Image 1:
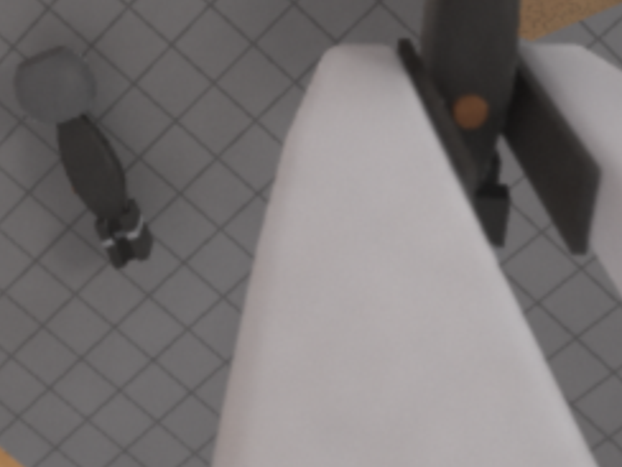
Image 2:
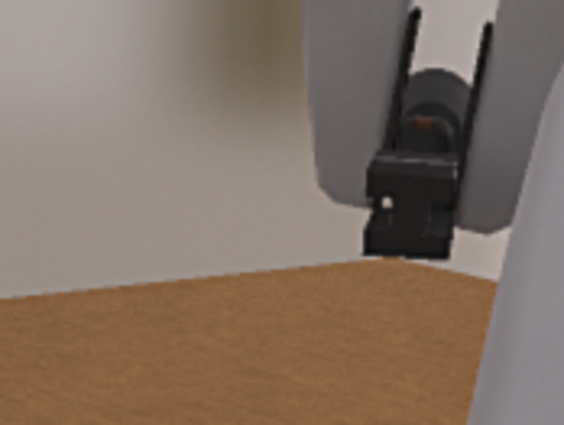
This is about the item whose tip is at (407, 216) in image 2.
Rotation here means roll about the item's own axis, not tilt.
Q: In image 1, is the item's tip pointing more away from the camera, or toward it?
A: Away

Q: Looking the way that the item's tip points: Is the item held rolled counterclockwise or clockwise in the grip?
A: Clockwise

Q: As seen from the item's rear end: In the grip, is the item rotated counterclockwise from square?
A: No

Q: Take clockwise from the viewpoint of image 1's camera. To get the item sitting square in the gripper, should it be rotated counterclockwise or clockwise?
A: Counterclockwise

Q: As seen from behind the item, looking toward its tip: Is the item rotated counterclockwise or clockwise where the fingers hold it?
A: Clockwise
